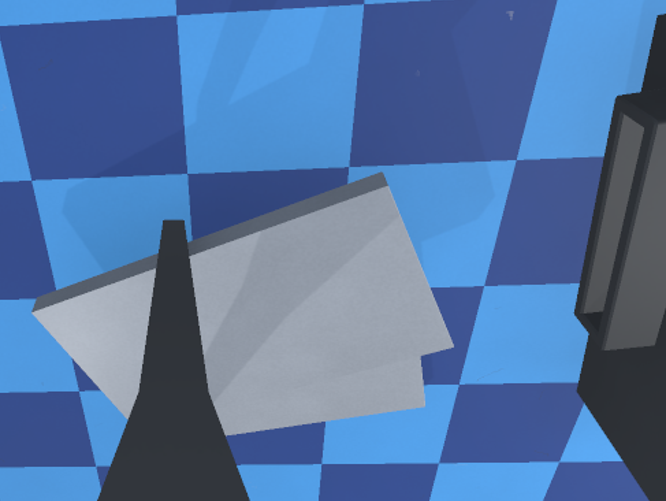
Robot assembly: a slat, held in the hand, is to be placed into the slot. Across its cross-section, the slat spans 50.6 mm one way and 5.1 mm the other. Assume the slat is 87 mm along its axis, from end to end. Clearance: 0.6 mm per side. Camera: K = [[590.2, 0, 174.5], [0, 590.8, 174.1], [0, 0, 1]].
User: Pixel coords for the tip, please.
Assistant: (421, 265)
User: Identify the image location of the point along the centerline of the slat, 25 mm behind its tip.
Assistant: (311, 299)
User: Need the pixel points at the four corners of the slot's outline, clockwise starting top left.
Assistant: (621, 114), (642, 128), (596, 333), (581, 313)
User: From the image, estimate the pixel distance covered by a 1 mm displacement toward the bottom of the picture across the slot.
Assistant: 5.0
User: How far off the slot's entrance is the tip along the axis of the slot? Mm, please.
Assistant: 37.4 mm
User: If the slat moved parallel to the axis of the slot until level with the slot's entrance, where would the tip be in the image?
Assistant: (605, 242)
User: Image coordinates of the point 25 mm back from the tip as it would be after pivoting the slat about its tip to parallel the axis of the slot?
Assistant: (305, 280)
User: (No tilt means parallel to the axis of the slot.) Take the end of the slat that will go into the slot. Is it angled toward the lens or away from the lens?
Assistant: Toward the lens
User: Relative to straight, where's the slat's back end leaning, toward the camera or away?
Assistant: It's leaning away from the camera.
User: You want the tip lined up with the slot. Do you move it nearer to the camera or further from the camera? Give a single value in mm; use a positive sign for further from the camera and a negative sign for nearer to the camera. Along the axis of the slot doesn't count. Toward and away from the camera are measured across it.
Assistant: -1.7
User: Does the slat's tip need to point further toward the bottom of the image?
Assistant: Yes
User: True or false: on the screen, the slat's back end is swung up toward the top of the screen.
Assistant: False
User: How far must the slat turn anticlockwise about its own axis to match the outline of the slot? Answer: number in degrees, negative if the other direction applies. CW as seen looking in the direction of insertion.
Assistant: 2
